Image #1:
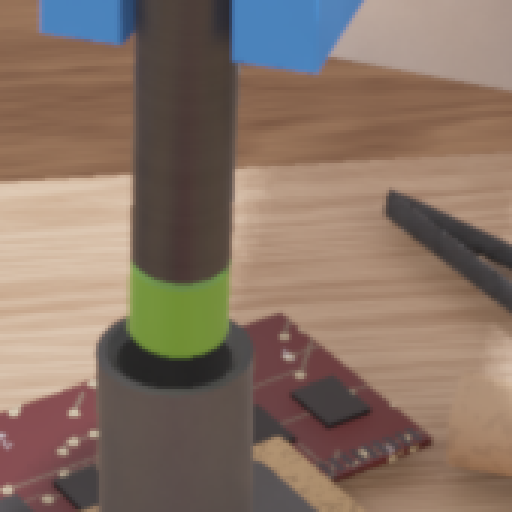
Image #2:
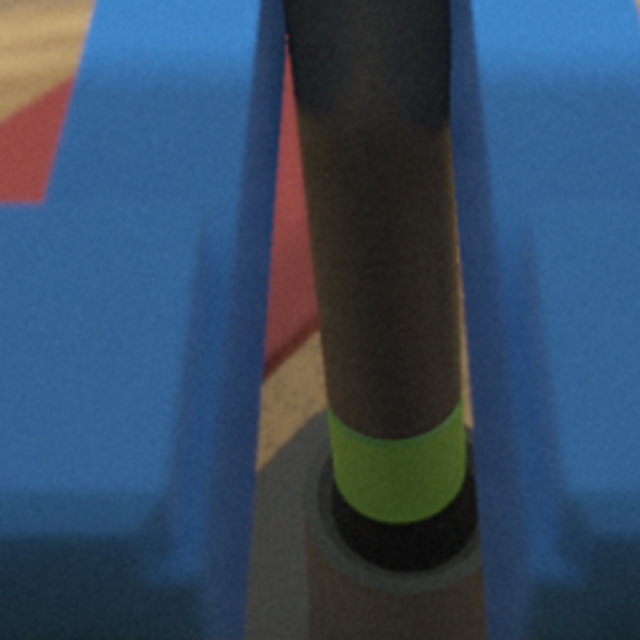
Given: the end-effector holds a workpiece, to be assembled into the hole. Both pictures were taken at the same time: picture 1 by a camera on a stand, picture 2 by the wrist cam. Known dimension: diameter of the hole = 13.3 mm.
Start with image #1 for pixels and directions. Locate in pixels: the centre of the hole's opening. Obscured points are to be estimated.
[174, 350]

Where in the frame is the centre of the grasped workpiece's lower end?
[177, 332]

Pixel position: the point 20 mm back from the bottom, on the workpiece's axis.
[182, 189]

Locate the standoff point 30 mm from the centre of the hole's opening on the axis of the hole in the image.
[172, 121]

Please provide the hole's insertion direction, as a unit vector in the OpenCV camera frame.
[0.02, 0.88, 0.48]

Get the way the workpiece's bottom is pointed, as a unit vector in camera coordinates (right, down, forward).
[-0.02, 0.83, 0.55]

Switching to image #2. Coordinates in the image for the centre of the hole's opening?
[405, 493]

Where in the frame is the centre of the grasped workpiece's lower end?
[400, 471]

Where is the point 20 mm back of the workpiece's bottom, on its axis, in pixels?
[388, 307]

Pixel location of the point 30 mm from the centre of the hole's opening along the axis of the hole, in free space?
[412, 261]

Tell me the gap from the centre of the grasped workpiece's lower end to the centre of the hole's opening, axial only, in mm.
2.7

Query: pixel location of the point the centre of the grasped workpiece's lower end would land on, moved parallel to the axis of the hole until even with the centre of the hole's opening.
[399, 489]

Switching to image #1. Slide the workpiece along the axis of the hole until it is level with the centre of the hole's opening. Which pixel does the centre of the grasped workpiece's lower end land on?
[177, 352]

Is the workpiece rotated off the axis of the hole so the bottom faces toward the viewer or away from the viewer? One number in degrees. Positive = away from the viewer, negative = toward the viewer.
5

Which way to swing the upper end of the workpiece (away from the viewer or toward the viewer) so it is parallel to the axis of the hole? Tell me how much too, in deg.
5° away

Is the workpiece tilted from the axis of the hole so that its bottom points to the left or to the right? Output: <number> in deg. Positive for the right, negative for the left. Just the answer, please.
-2

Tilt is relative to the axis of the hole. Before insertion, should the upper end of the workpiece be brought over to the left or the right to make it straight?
left

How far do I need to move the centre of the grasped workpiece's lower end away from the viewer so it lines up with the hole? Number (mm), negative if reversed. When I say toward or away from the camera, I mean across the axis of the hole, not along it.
0.5

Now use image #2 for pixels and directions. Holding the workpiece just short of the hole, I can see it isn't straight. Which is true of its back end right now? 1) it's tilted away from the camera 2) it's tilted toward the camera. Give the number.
1
